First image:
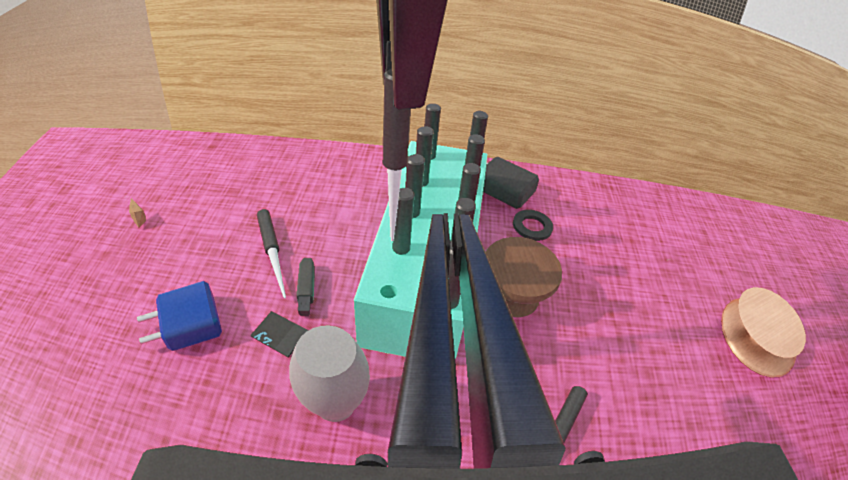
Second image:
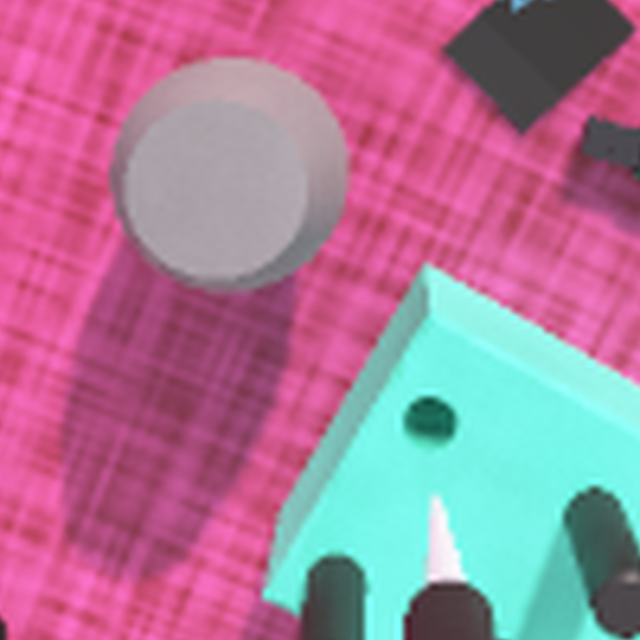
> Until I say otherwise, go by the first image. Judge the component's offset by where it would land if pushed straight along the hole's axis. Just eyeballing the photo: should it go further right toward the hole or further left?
It should go further left.
